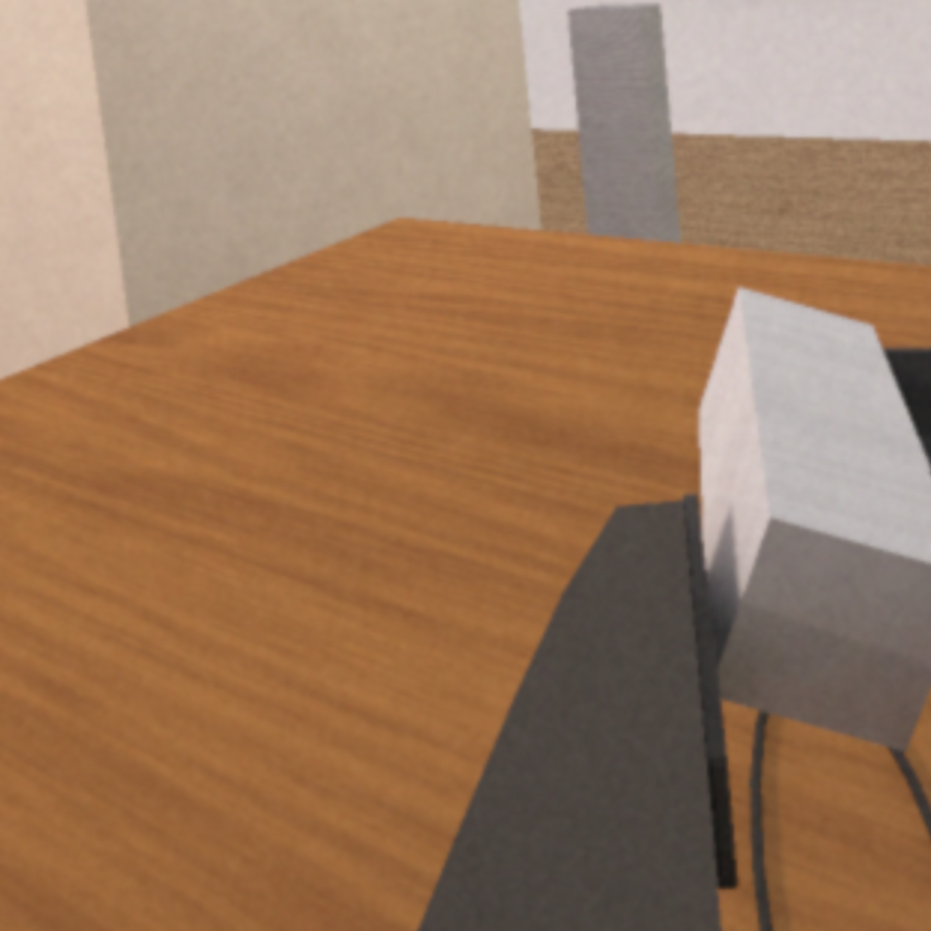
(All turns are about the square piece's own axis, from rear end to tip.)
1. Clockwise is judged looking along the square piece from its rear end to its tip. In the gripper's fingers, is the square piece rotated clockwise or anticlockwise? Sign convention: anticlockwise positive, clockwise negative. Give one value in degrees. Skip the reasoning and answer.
-21

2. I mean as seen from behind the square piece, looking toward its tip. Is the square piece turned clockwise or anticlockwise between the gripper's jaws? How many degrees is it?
21° clockwise

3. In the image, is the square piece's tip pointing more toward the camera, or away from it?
Away
